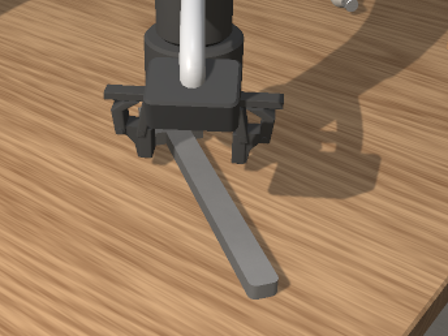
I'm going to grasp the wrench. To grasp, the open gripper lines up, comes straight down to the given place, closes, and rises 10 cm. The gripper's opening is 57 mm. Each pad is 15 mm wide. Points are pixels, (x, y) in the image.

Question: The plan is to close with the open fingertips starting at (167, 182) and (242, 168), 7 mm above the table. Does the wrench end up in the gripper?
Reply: Yes
